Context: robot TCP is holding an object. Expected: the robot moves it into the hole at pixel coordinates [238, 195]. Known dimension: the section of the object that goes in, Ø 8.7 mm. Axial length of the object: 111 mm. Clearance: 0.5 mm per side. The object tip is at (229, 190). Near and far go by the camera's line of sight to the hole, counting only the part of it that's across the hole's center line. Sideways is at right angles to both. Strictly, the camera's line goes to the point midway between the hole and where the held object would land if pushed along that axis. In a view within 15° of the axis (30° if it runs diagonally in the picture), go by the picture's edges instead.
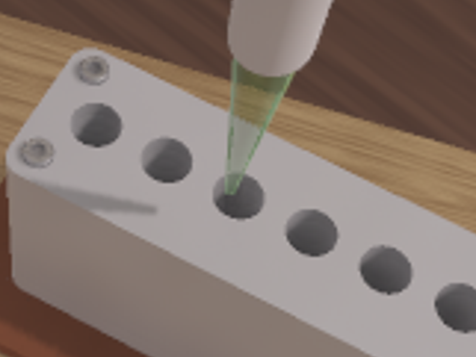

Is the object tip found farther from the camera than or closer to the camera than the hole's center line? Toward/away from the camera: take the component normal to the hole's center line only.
closer
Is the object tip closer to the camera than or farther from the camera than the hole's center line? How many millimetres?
closer, 8.1 mm
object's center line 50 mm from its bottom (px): (273, 27)
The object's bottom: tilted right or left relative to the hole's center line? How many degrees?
right, 1.8 degrees
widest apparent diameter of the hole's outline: 53 px
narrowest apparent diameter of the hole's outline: 45 px
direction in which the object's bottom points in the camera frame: [0.00, 0.23, 0.97]
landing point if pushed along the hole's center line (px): (215, 228)
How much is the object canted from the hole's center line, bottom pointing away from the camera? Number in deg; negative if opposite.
9.5
